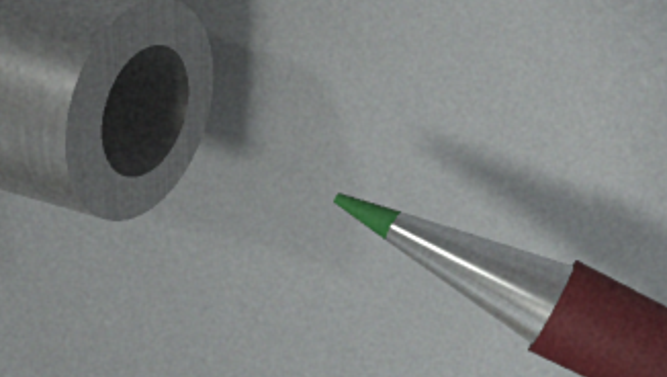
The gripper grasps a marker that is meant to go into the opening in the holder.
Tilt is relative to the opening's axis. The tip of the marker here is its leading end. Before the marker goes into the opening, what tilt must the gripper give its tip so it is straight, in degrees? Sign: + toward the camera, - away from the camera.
-5.1°

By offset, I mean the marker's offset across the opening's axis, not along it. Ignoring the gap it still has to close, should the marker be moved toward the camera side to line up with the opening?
No

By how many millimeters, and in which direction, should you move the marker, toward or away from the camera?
5 mm away from the camera

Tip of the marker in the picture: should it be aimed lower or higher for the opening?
lower

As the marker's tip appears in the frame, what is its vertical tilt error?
Tip tilted up

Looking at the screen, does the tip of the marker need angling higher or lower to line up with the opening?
Lower

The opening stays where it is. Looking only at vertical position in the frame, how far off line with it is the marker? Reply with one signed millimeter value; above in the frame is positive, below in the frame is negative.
-4 mm

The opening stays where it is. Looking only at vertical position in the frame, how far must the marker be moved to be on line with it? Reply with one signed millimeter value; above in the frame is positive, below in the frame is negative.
+4 mm
